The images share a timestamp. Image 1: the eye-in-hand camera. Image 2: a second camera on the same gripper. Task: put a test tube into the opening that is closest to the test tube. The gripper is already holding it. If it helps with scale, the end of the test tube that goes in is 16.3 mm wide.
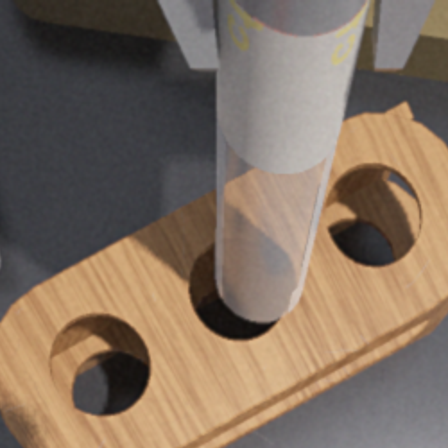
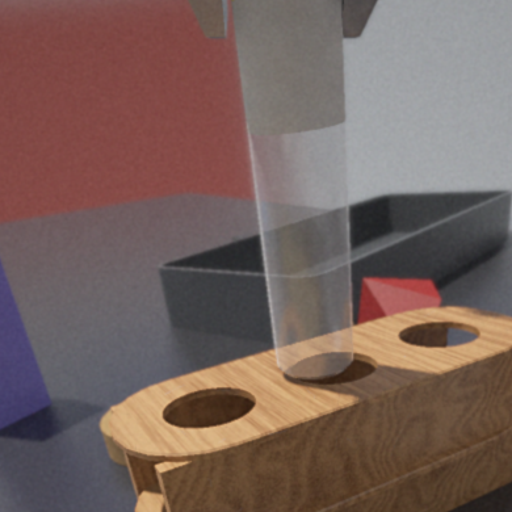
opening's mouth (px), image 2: [333, 367]
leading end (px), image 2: [315, 362]
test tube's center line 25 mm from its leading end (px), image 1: [269, 197]
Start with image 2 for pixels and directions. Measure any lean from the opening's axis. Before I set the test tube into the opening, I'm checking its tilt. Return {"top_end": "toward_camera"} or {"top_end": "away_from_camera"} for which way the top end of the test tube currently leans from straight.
{"top_end": "toward_camera"}
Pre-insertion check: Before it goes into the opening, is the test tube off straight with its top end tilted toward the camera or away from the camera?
Its top end is tilted 6° toward the camera.
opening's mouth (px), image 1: [238, 289]
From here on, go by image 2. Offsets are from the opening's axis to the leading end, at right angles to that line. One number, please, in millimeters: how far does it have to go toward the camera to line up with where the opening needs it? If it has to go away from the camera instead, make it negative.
-1.2 mm
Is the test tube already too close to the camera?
Yes
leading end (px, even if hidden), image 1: [259, 280]
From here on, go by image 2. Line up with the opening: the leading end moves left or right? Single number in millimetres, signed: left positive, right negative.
-3.9
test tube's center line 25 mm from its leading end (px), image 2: [305, 240]
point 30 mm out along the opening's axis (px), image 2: [325, 216]
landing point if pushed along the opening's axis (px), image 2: [315, 370]
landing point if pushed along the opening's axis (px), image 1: [259, 284]
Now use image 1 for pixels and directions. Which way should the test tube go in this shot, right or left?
It should go left.
